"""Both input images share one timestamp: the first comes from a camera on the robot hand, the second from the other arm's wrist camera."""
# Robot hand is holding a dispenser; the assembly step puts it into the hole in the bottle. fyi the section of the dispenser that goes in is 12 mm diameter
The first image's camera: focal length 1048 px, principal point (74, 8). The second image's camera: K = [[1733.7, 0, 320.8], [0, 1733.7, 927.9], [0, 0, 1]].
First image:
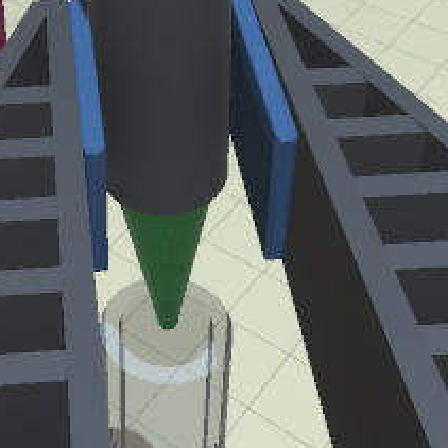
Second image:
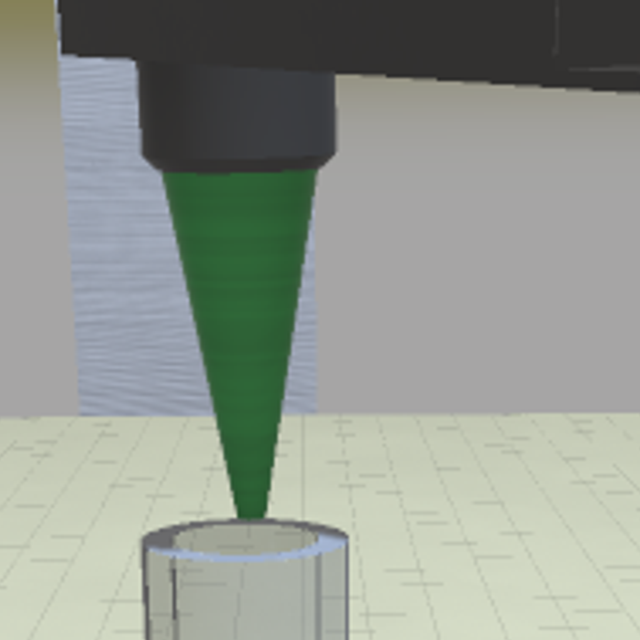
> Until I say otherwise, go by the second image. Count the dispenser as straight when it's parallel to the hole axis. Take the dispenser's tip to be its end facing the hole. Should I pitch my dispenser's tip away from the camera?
No.
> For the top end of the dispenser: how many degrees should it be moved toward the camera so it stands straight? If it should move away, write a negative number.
-2°
